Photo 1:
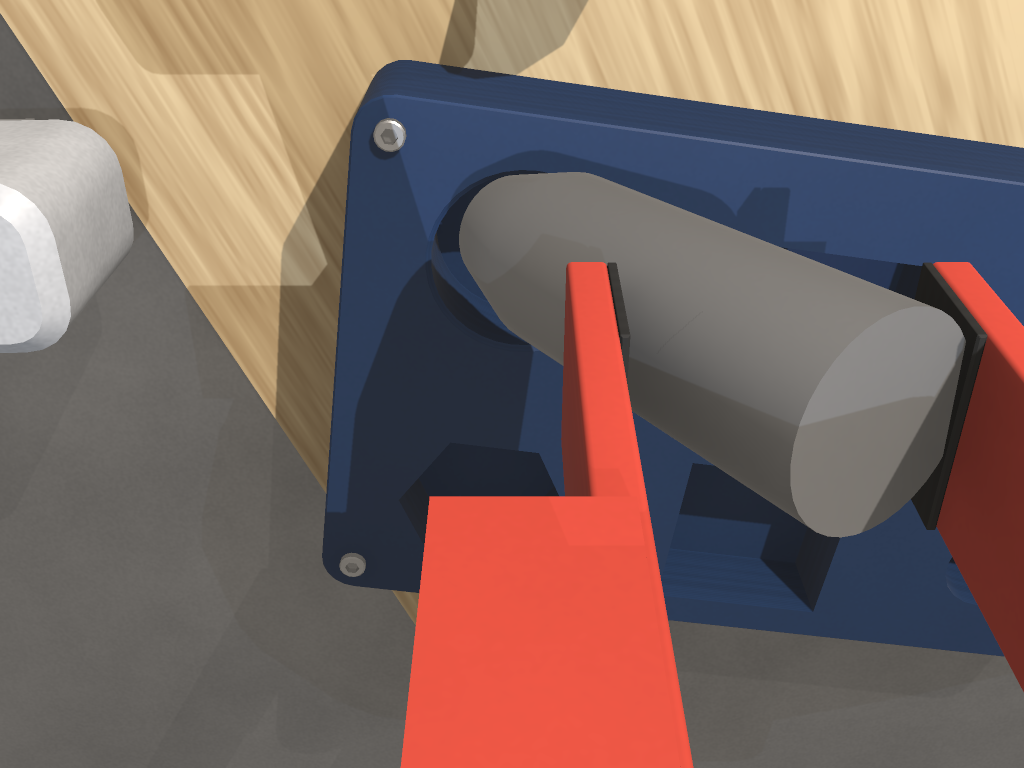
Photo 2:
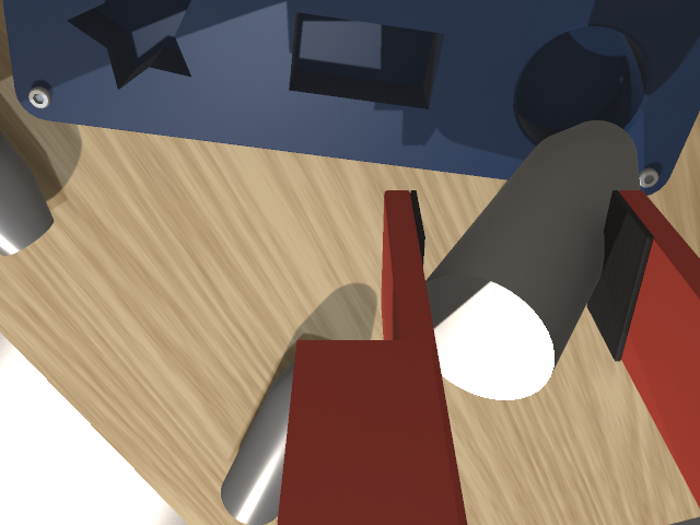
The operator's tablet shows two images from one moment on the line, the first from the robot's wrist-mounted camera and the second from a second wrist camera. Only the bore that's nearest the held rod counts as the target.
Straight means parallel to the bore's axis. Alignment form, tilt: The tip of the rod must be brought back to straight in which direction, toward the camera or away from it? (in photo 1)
The tip must be brought back 3° toward the camera.
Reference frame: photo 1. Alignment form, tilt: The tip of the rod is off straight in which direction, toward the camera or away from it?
The tip is off straight by 3° away from the camera.
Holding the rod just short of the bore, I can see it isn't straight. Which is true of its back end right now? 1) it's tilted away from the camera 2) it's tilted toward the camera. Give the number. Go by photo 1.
2
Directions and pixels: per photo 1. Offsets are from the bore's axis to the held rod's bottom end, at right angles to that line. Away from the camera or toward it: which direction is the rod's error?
Toward the camera.
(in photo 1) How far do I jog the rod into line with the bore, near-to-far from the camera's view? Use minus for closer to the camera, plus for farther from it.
+9.6 mm
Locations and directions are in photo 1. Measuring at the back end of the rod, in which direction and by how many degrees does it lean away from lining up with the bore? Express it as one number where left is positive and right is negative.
-31°
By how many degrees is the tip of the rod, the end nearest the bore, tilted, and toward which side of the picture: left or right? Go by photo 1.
31° to the left
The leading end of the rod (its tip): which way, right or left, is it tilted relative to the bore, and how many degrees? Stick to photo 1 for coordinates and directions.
Left, 31°
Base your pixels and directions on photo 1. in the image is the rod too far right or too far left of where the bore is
too far left
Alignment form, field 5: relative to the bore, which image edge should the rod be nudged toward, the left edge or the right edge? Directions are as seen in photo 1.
Right edge
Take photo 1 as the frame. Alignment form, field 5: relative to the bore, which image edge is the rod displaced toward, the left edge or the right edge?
Left edge
